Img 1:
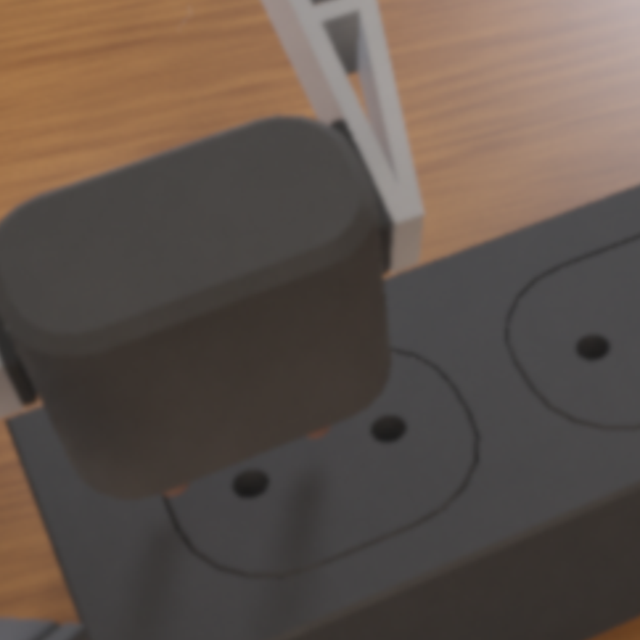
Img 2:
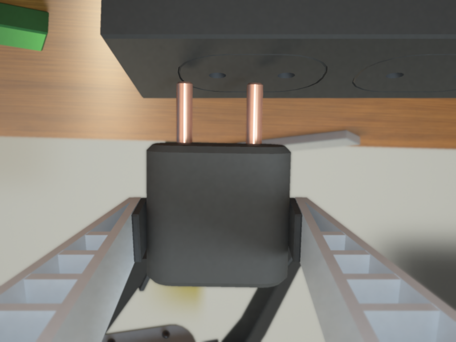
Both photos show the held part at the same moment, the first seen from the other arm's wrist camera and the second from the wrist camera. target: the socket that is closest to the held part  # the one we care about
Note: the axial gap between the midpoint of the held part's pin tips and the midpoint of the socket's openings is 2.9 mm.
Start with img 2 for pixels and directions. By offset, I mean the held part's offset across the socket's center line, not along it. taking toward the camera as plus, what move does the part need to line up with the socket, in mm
-2.9 mm

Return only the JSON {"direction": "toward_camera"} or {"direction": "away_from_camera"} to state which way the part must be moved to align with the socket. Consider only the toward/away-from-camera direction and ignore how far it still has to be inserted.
{"direction": "away_from_camera"}

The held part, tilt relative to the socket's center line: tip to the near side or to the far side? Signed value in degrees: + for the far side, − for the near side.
-13

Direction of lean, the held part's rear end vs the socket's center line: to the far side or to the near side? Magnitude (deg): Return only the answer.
13° to the far side

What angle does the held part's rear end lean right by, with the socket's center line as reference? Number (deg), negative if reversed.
-1

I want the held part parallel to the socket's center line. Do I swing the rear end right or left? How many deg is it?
1° right
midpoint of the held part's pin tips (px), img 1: [244, 453]
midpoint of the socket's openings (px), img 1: [320, 455]
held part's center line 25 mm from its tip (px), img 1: [218, 359]
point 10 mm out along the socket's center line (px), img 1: [308, 407]
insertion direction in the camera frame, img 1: [0.01, 0.65, 0.76]
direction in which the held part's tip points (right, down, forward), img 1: [-0.09, 0.47, 0.88]
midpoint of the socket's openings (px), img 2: [251, 75]
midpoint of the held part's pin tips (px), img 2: [219, 82]
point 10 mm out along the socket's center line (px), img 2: [252, 110]
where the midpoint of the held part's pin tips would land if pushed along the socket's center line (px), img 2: [219, 72]
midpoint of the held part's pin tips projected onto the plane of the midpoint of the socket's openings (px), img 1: [248, 466]

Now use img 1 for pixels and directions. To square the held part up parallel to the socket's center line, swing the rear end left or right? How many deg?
1° left

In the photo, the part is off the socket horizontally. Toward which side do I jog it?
The right side

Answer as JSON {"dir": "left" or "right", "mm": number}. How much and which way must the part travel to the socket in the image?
{"dir": "right", "mm": 9.1}
